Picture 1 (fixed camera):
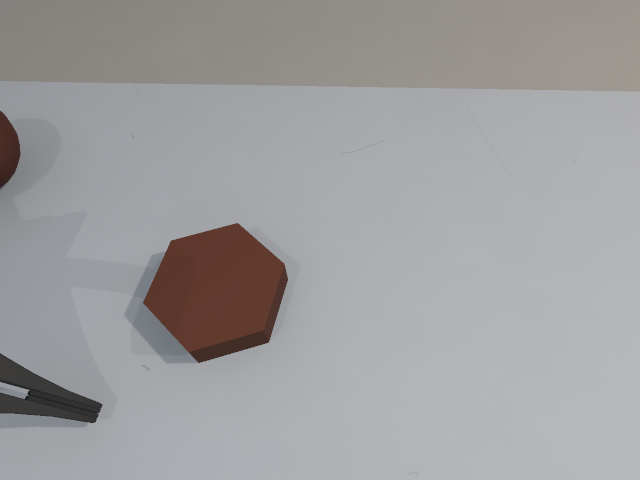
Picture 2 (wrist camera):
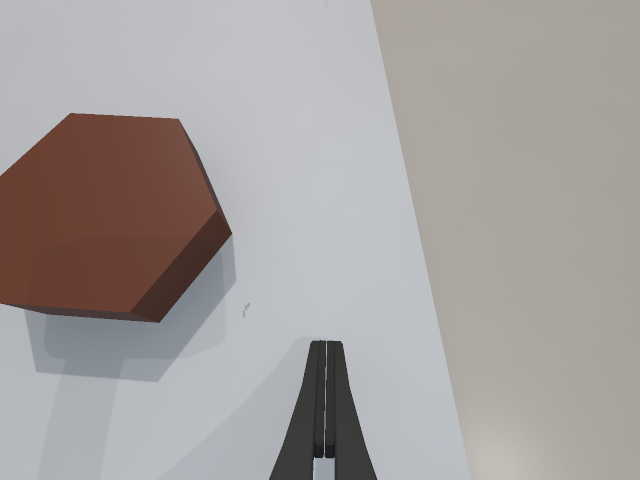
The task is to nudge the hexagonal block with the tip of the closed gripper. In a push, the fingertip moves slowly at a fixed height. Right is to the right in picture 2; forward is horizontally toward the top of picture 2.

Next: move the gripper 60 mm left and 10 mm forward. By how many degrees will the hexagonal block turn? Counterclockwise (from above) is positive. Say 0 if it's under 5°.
-16

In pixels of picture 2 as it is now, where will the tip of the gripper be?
(114, 312)

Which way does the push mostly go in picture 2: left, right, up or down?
left
